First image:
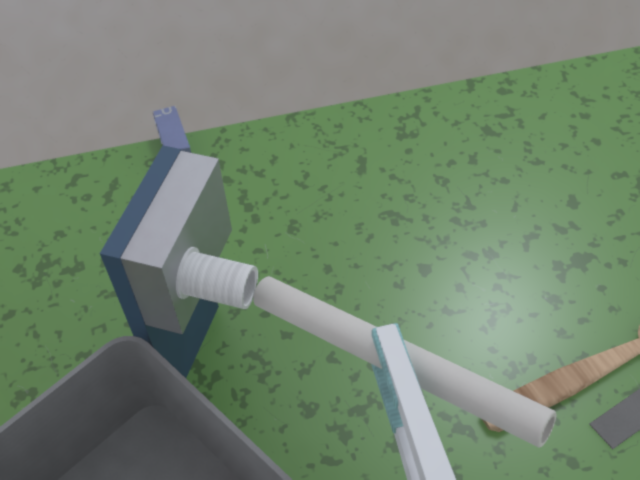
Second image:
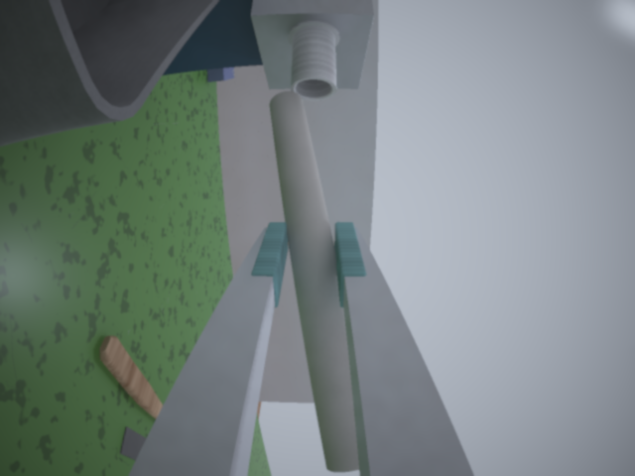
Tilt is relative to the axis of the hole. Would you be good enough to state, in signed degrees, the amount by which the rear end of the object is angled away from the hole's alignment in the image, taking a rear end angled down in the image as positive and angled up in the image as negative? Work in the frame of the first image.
+10°
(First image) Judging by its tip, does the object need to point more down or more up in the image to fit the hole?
down
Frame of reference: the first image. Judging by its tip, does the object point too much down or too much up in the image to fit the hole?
up
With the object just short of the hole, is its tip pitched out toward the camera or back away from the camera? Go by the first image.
Back away from the camera
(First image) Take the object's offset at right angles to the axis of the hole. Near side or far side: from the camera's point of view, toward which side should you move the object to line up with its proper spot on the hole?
Near side
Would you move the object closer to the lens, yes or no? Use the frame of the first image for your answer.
Yes
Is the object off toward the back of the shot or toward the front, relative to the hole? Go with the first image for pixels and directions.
Toward the back
